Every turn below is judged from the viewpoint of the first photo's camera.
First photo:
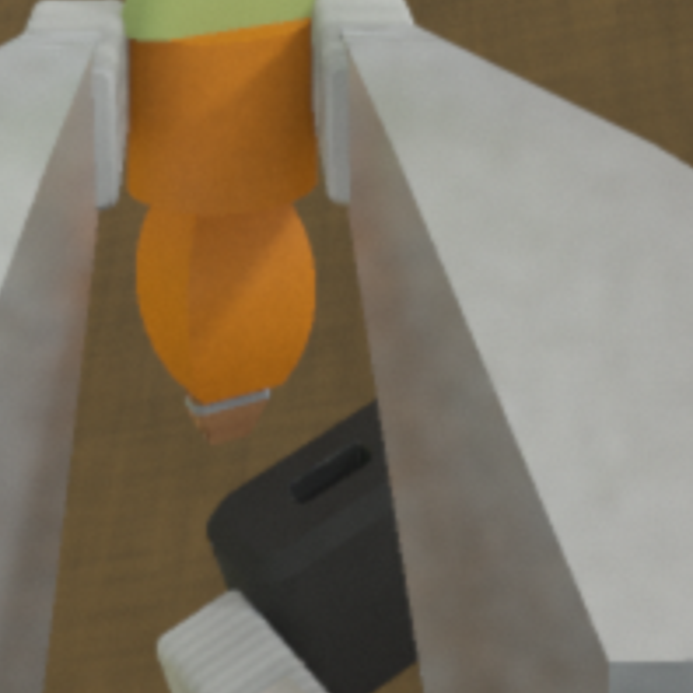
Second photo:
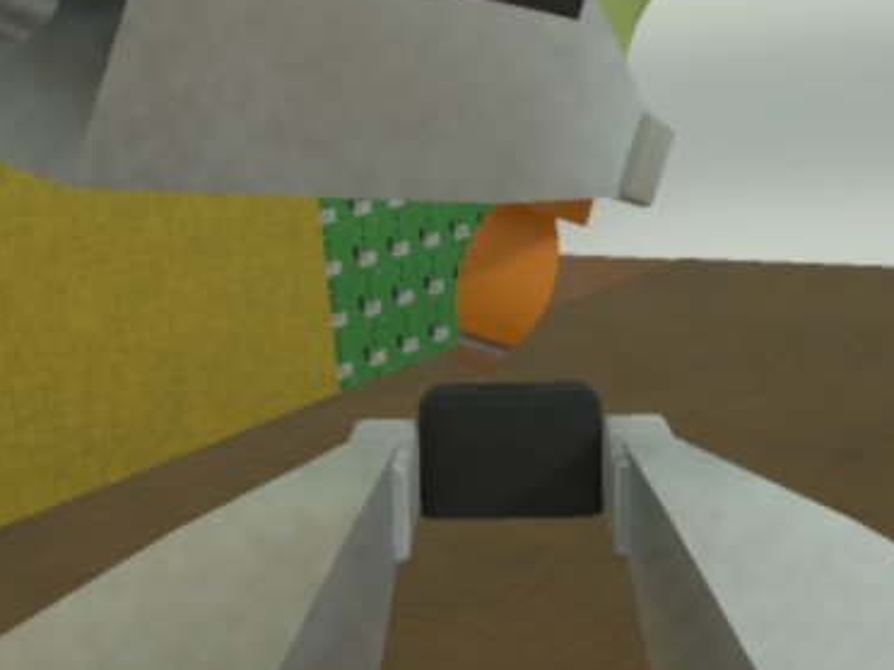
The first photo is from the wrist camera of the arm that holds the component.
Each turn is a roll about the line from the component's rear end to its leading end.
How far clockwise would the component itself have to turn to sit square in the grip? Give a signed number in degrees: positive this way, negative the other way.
27
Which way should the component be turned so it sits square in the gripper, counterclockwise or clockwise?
clockwise
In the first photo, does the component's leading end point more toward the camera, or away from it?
away
